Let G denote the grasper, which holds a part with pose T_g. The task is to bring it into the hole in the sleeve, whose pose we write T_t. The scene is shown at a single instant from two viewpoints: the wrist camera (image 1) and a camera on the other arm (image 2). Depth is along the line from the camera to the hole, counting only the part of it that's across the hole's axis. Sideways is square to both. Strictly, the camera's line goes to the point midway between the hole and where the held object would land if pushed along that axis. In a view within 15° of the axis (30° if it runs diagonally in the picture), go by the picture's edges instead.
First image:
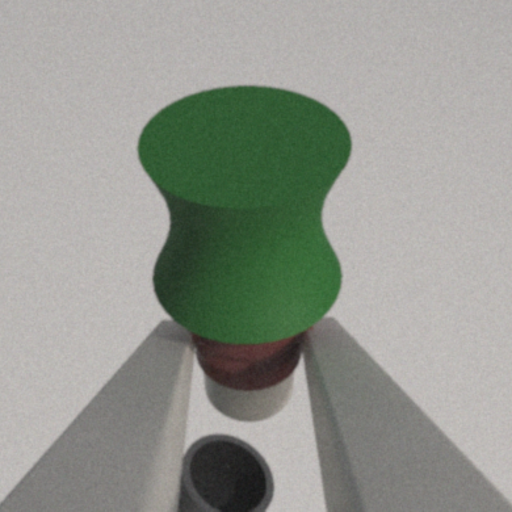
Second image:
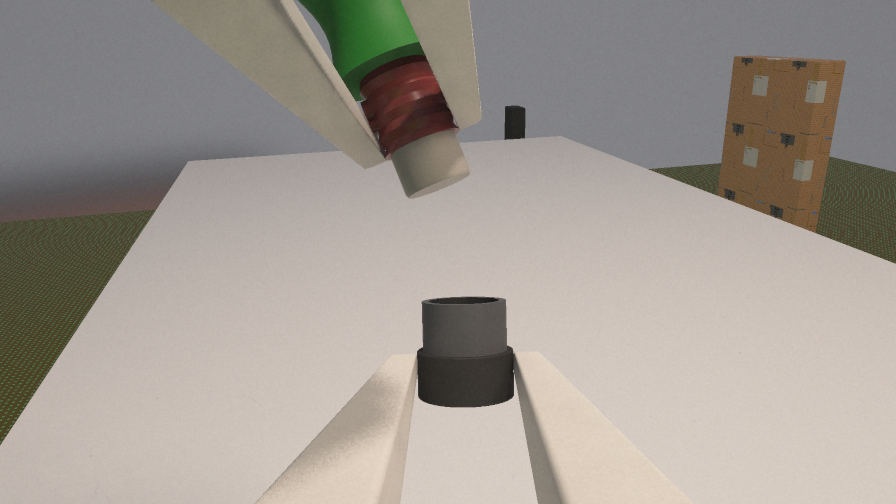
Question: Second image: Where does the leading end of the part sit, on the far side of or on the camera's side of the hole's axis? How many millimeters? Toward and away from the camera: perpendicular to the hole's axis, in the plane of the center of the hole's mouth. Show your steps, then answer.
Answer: The second image: tip at (439, 186), hole at (463, 300)
The first image: tip at (249, 386), hole at (228, 476)
Let g be the gap along the axis, d the offset away from the second image's camera, and s the offset to the right in the second image
s ≈ -5.5 mm
In the second image it looks 29.0 mm out along the axis: 1.0 g + 0.1 d = 29.0
In the first image it looks 16.3 mm out along the axis: 0.61 g + 0.67 d + 0.42 s = 16.3
Solving: g = 28.8 mm, d = 1.5 mm
Answer: 1.5 mm to the far side
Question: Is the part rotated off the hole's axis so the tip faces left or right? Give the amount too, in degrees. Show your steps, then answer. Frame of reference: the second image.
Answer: Tip at (439, 186)
30 mm back along its center line: (395, 76)
If it were straight, that would be at (436, 66)
The difference has a component of 41.2 px left
At about 3.95 px/mm, that's 41.2 / 3.95 = 10.4 mm
Its rear end leans asin(10.4 / 30) = 20° that way, so its tip points right
Answer: 20° right
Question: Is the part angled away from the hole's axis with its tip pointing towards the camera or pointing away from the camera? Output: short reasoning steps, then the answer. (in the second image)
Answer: If it were straight, the part would be seen about 95° from end-on
It's seen about 97° from end-on
Its rear end leans 97 - 95 = 2° away from the camera, so its tip points towards the camera
Answer: towards
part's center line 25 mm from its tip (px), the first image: (247, 296)
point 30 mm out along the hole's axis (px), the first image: (277, 392)
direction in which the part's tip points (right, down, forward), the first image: [0.03, 0.79, 0.61]
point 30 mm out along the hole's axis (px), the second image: (460, 181)
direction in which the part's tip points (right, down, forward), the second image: [0.37, 0.93, -0.02]
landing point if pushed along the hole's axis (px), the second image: (442, 300)
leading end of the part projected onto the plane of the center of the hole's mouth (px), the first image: (204, 468)
